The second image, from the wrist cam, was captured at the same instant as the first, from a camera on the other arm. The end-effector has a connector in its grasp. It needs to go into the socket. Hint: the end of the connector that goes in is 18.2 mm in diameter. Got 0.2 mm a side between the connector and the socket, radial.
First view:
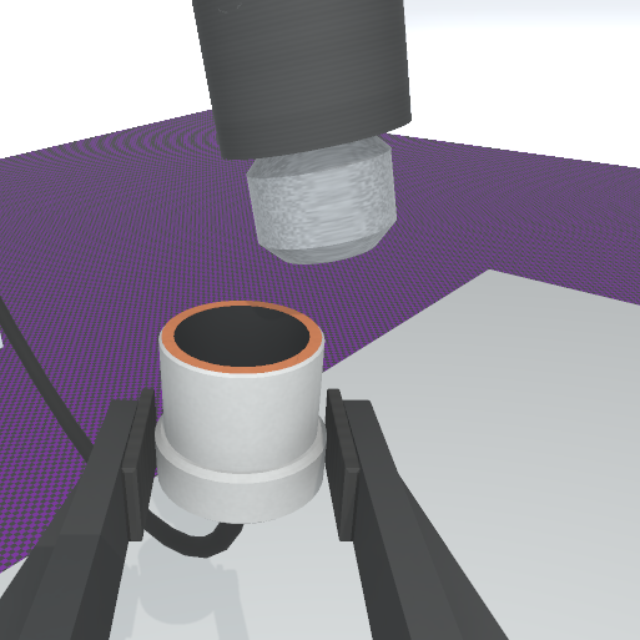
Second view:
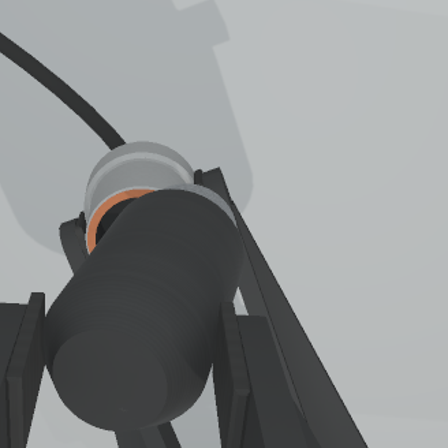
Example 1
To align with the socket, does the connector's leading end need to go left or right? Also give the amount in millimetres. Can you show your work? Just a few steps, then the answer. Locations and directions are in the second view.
Tip at (190, 226), socket at (141, 240)
Gap along the axis ≈ 10.6 mm
Pushed straight in, it lands at (188, 204)
Its miss has a component of 48.2 px right
Scale that way ≈ 5.01 px/mm
Offset = 48.2 / 5.01 = 9.6 mm
Answer: left, 9.6 mm

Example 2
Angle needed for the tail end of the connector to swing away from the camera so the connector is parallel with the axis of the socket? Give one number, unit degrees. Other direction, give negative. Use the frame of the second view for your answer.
3

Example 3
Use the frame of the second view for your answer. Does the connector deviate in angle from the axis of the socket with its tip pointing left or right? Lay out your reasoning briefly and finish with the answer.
Tip at (190, 226)
50 mm back along its center line: (120, 360)
If it were straight, that would be at (203, 380)
The difference has a component of 83.0 px left
At about 7.49 px/mm, that's 83.0 / 7.49 = 11.1 mm
Its tail end leans asin(11.1 / 50) = 13° that way, so its tip points right
Answer: right

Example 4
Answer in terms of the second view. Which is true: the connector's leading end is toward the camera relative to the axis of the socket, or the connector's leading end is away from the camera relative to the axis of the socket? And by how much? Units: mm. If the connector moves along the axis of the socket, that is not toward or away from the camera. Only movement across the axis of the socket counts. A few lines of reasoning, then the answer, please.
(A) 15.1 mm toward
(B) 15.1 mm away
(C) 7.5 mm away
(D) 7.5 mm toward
The second view: tip at (190, 226), socket at (141, 240)
The first view: tip at (329, 249), socket at (241, 334)
Let g be the gap along the axis, d the offset away from the second view's camera, and s the offset to the right in the second view
s ≈ 9.6 mm
In the second view it looks -2.9 mm out along the axis: 0.42 g + 0.9 d - 0.06 s = -2.9
In the first view it looks 11.3 mm out along the axis: 0.89 g - 0.42 d - 0.14 s = 11.3
Solving: g = 10.6 mm, d = -7.5 mm
Answer: D
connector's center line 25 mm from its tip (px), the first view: (301, 37)
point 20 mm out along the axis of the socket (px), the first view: (243, 184)
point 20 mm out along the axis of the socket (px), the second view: (139, 286)
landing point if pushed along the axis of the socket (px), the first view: (323, 322)
